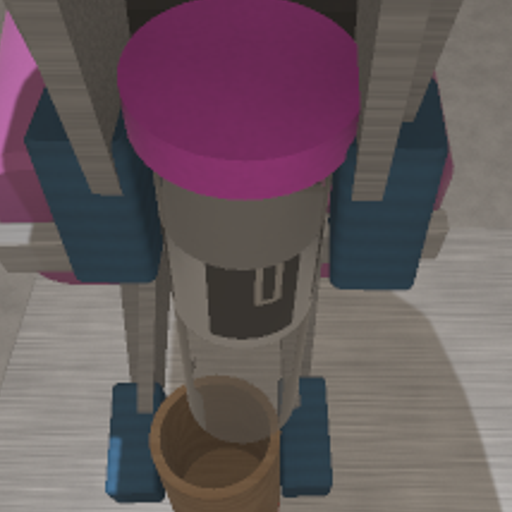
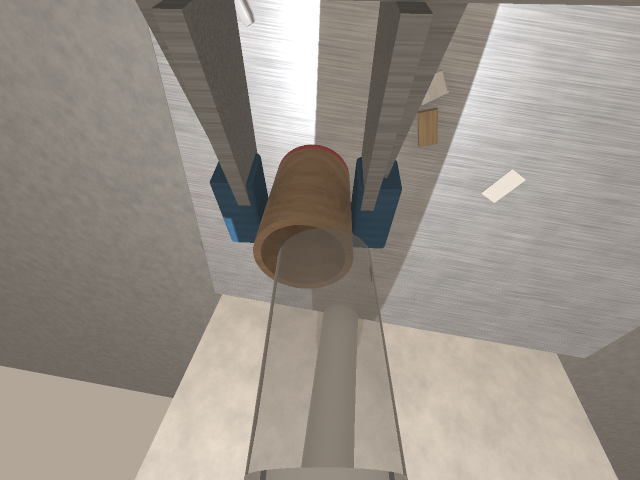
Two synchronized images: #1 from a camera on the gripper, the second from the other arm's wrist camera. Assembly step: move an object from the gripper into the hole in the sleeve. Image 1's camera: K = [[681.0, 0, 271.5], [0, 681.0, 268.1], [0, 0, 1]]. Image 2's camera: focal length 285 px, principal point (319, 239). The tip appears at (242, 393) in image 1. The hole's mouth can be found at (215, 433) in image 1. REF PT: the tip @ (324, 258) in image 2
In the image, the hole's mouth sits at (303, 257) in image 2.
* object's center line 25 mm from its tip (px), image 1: (242, 323)
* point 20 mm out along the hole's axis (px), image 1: (205, 382)
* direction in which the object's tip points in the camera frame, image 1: [-0.04, 0.57, 0.82]
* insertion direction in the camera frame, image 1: [0.01, 0.60, 0.80]
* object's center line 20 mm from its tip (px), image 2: (324, 352)
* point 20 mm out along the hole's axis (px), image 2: (292, 335)
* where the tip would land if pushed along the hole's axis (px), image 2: (325, 242)
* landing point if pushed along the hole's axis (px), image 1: (243, 405)
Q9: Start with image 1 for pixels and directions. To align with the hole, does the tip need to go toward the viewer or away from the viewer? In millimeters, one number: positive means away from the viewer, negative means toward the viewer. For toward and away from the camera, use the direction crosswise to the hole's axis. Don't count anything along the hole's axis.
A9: -4.6
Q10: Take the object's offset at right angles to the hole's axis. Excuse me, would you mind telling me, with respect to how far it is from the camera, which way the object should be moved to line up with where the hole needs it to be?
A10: Nearer the camera
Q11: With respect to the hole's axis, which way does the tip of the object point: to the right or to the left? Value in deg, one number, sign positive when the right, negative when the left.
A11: -2
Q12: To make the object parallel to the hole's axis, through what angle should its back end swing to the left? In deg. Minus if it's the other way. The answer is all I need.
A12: +2
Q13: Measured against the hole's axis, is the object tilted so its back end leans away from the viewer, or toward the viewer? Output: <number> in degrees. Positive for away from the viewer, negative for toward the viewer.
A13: -2
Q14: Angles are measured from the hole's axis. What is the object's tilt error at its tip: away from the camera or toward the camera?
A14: The tip is off by 2° away from the camera.
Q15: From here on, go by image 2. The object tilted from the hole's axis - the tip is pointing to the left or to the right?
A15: left
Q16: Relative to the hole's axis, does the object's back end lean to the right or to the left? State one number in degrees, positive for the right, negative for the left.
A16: +3
